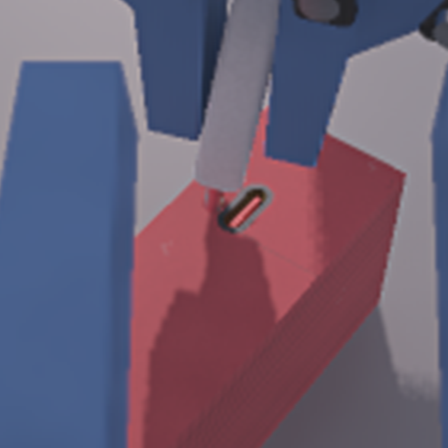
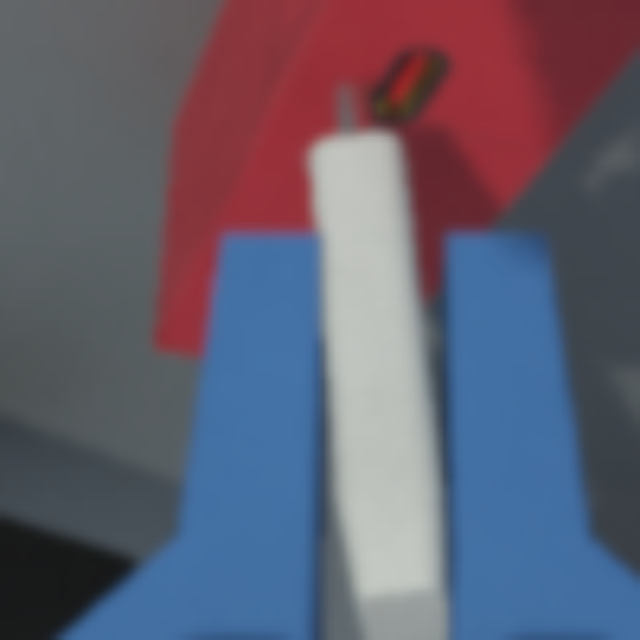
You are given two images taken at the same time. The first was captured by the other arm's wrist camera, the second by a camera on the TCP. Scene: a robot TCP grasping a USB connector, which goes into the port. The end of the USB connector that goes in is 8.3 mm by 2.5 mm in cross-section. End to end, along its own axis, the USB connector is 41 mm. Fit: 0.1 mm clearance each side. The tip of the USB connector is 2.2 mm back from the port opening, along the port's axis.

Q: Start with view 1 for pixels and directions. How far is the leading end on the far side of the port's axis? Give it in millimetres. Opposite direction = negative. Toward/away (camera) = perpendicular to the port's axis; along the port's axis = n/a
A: 0
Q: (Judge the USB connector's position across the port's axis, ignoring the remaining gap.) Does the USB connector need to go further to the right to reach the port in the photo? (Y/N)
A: Y
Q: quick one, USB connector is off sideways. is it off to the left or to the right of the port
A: to the left
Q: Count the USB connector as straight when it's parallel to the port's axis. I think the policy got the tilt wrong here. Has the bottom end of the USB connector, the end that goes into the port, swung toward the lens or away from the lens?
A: toward
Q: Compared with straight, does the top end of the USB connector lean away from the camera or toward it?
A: away
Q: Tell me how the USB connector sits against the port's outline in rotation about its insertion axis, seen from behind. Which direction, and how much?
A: Counterclockwise, 24 degrees
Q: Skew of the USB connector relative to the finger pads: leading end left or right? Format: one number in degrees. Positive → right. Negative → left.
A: -5
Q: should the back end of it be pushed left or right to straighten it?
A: left
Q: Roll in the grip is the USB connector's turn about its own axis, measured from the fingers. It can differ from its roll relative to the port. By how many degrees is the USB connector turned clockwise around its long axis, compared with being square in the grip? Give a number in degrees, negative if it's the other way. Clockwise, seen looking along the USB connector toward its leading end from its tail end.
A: -4
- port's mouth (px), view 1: (245, 208)
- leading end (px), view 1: (215, 193)
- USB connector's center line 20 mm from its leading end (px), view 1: (241, 82)
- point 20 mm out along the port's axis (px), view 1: (256, 101)
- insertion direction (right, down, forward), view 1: [-0.09, 0.70, 0.70]
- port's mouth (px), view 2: (408, 86)
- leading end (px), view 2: (354, 113)
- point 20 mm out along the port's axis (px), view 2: (408, 315)
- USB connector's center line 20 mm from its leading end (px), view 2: (376, 337)
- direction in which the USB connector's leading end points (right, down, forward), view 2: [-0.09, -0.86, 0.51]
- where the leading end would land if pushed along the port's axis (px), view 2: (355, 90)
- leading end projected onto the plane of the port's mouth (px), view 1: (215, 204)
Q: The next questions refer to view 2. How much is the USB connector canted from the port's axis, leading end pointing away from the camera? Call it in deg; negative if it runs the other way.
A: +3
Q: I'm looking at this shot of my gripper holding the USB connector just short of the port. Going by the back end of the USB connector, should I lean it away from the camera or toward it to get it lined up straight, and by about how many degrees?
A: Away from the camera, 3°
